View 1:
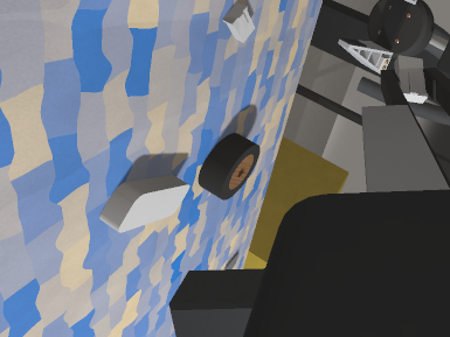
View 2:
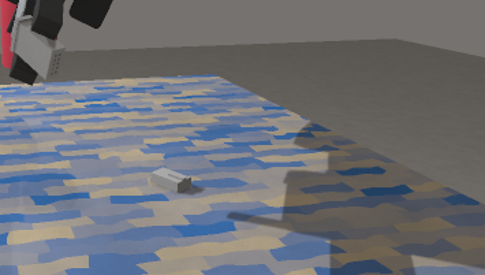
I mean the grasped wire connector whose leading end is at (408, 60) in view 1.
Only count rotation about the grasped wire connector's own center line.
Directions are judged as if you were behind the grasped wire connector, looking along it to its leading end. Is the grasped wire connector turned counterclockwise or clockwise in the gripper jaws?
Clockwise
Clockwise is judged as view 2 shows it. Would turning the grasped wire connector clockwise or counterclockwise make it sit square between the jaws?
Clockwise
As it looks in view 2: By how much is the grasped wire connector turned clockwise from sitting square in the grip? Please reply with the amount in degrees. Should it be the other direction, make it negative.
-14
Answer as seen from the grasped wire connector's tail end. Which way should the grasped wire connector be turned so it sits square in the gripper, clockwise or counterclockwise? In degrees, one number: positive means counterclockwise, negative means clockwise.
14
